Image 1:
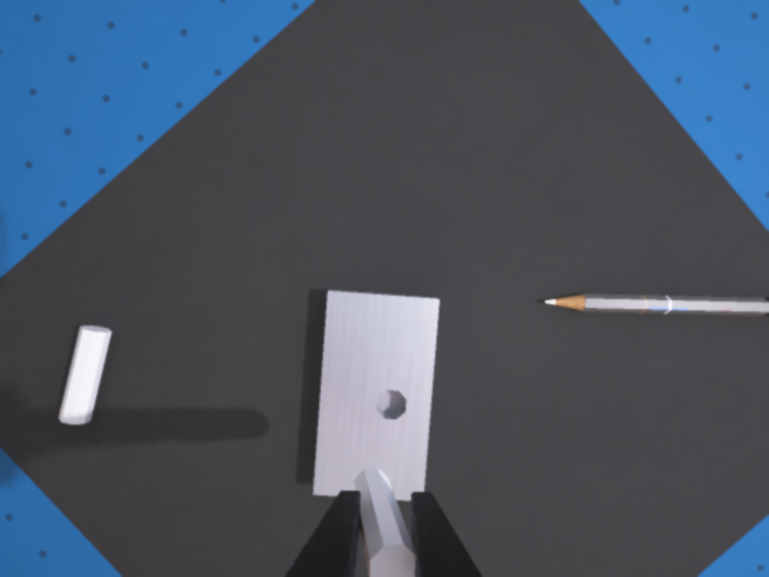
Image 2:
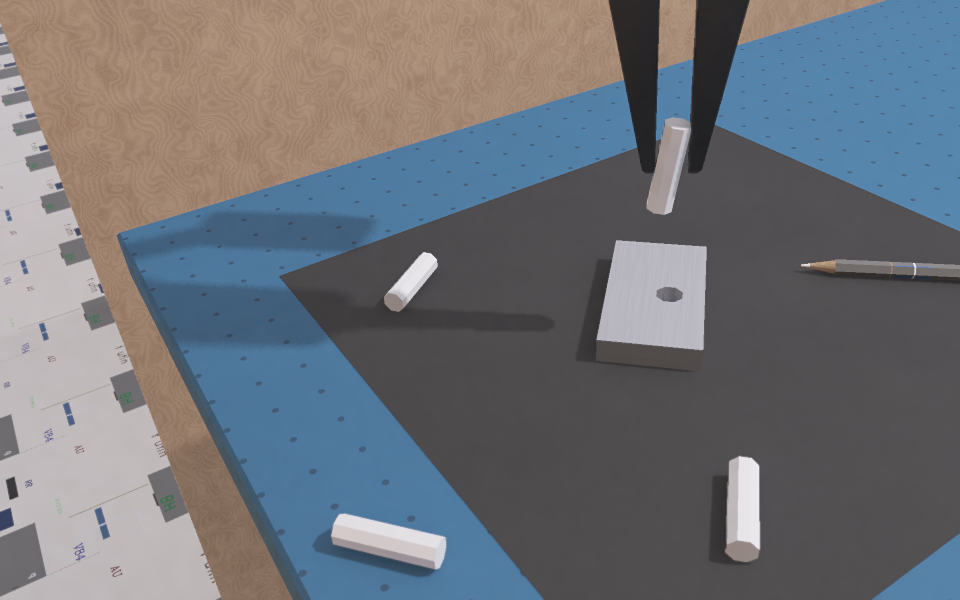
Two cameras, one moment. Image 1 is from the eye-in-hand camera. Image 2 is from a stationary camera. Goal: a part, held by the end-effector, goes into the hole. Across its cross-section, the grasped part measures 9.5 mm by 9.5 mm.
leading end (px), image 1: (370, 486)
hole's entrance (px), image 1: (391, 404)
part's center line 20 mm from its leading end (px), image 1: (381, 525)
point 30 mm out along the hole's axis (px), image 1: (395, 432)
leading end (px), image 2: (658, 207)
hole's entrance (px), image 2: (669, 294)
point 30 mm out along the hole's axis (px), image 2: (674, 234)
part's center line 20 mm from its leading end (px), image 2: (669, 161)
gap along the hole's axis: 47 mm
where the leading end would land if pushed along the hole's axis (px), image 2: (651, 305)
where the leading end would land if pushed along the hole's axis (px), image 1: (371, 428)
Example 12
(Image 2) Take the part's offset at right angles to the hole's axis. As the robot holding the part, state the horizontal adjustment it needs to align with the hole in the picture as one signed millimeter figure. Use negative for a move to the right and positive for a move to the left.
-7 mm
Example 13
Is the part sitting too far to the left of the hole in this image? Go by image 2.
Yes
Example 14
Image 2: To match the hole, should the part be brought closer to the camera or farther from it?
Farther
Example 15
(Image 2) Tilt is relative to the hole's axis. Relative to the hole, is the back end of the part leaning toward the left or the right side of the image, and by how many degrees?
Toward the right side, 8 degrees
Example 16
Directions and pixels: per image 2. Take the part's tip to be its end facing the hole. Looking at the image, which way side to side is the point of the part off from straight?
Left
